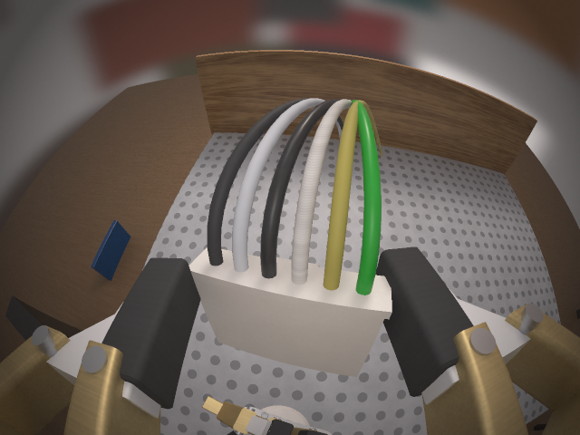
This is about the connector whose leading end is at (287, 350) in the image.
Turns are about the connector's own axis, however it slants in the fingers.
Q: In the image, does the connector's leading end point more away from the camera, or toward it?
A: away
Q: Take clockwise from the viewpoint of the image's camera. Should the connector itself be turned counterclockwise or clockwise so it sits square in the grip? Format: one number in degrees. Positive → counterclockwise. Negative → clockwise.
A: 20
